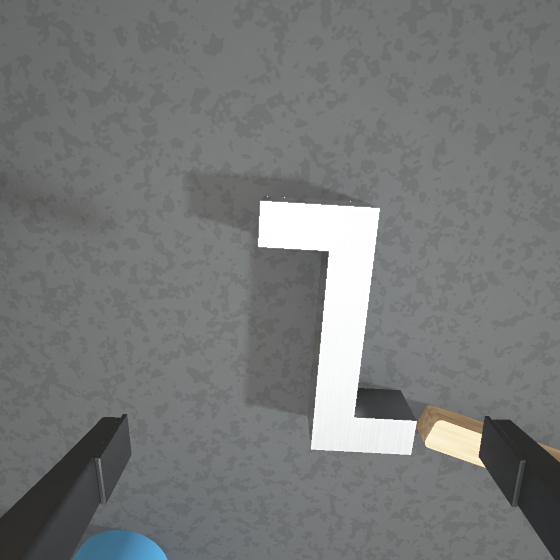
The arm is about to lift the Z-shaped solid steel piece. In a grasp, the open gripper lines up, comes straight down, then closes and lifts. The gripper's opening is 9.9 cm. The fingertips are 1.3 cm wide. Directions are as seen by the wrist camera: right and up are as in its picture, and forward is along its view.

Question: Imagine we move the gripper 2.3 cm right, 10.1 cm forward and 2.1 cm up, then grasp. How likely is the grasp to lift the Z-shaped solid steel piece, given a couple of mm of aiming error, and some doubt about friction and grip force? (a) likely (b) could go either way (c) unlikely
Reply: a
